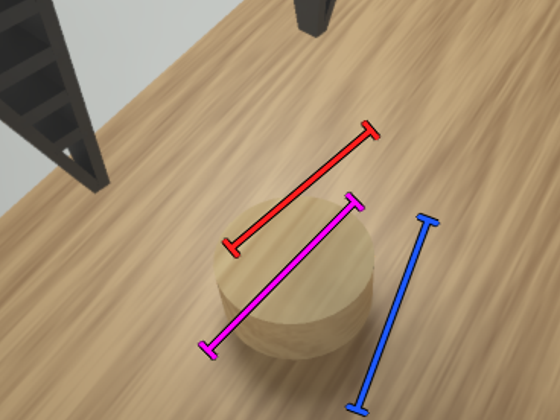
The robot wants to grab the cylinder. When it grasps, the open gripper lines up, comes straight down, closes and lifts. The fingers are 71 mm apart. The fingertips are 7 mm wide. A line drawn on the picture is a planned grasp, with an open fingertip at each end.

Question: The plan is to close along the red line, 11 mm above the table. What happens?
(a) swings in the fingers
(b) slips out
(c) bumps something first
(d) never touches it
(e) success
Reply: c
